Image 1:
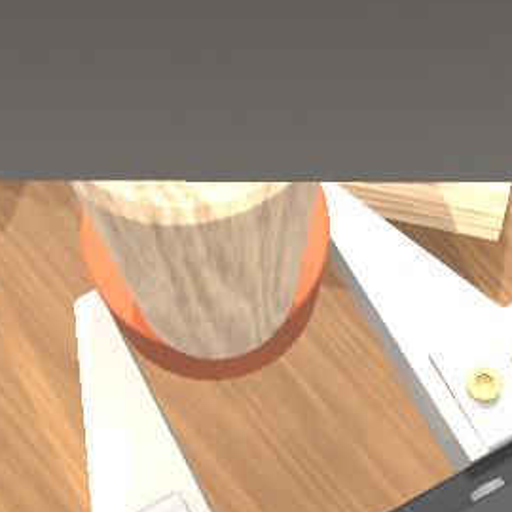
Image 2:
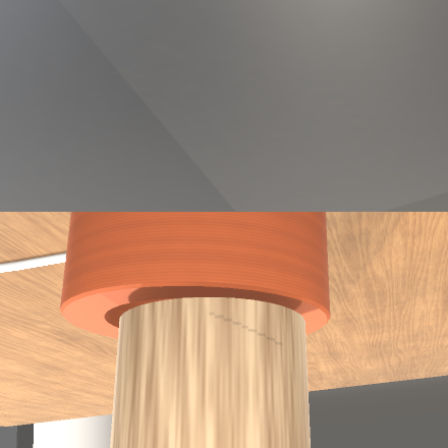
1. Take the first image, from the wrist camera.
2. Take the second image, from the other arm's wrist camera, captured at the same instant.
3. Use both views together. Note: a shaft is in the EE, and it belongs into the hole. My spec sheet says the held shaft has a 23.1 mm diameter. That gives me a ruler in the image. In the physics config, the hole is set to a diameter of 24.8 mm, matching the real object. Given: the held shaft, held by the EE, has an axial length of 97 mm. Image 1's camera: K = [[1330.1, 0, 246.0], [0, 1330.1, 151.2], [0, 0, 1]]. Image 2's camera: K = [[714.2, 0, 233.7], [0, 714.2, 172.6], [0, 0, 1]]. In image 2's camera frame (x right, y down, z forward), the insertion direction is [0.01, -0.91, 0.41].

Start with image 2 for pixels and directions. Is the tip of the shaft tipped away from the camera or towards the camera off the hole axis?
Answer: away
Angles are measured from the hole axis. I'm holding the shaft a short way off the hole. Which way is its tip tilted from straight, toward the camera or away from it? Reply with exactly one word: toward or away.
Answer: away
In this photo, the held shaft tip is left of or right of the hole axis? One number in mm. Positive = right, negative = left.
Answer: 2.1
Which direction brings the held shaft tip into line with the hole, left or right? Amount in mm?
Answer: left, 2.1 mm
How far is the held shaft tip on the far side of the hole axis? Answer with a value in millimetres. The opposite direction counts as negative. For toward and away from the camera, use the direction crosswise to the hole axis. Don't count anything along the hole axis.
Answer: -8.2
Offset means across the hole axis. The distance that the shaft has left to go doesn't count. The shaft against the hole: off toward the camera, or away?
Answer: toward the camera
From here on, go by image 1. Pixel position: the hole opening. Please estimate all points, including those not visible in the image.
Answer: (204, 224)
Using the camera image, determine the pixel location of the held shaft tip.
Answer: (215, 277)
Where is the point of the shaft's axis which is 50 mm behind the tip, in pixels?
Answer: (203, 198)
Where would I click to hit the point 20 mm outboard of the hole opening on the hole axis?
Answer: (198, 187)
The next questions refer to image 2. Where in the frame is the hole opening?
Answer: (196, 321)
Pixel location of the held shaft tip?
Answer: (212, 324)
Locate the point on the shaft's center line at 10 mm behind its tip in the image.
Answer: (211, 407)
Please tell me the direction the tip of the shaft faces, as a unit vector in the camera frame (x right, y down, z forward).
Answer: [0.00, -0.89, 0.45]
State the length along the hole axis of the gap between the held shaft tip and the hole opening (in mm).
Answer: 2.2 mm
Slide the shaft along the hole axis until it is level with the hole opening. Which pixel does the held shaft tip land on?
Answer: (212, 306)
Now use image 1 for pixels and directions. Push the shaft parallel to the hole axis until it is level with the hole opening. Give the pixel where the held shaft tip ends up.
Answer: (215, 280)
